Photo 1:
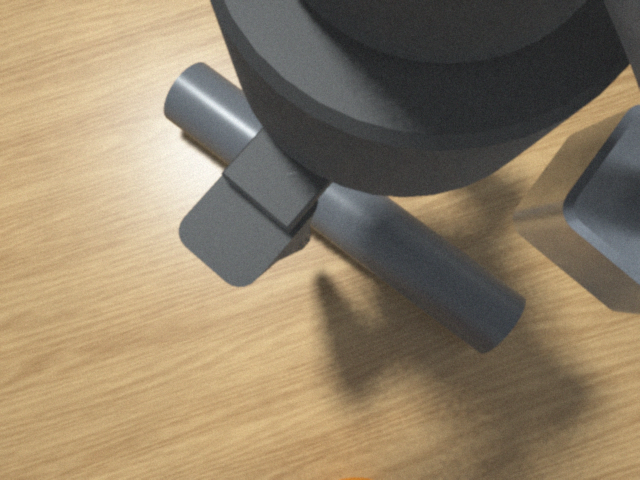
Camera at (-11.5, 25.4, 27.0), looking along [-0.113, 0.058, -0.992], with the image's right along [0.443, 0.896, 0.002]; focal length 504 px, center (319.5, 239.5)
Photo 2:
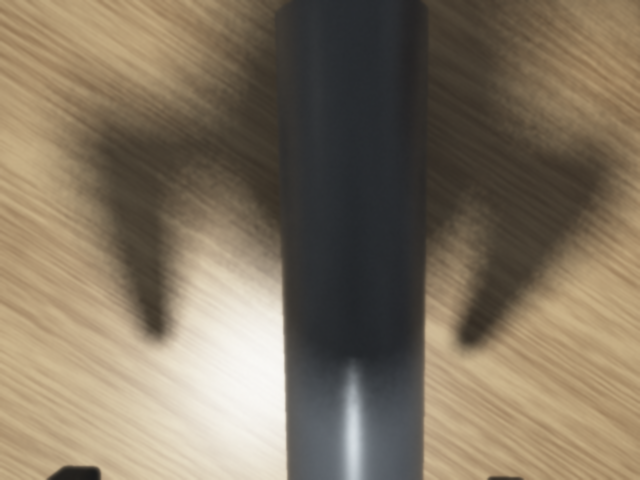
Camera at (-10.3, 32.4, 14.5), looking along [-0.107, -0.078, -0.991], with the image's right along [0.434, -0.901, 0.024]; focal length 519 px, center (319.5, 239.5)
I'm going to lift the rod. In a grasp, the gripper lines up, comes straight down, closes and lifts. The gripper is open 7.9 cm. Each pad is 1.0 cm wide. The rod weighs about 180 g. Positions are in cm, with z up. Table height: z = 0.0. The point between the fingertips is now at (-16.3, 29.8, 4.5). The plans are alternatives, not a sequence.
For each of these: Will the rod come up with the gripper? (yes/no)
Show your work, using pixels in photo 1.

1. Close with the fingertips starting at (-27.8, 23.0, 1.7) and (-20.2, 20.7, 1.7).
Open fingertips: (143, 47) and (161, 190)
Their height above the table: 1.7 cm
Way in: clear.
Between the pads: nothing. They close 0.2 cm to the side of it.
Answer: no

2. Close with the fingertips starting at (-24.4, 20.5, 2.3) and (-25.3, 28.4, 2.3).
Open fingertips: (122, 119) and (252, 39)
Their height above the table: 2.3 cm
Way in: clear.
The fingers overlap it by 1.3 cm from their tips.
They meet a corner or a slope.
That's too steep for friction to hold.
Answer: no

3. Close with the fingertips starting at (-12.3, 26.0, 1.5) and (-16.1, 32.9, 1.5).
Open fingertips: (322, 285) and (408, 159)
Their height above the table: 1.5 cm
Way in: clear.
The fingers overlap it by 2.0 cm from their tips.
Width at the pads: 3.5 cm
Once gripped, the pads press on it head-on.
Weight: about 180 g
Center of mass: (339, 204), 1.6 cm horizontally from the middle of where it's gripped
The pads can hold that.
Answer: yes

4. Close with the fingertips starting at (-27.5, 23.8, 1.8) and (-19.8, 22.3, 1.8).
Open fingertips: (158, 45) and (193, 185)
Their height above the table: 1.8 cm
Way in: clear.
The fingers overlap it by 1.7 cm from their tips.
They meet a corner or a slope.
That's too steep for friction to hold.
Answer: no

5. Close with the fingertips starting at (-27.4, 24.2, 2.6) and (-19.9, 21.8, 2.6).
Open fingertips: (160, 35) and (179, 183)
Their height above the table: 2.6 cm
Way in: clear.
The fingers overlap it by 0.8 cm from their tips.
They meet a corner or a slope.
That's too steep for friction to hold.
Answer: no
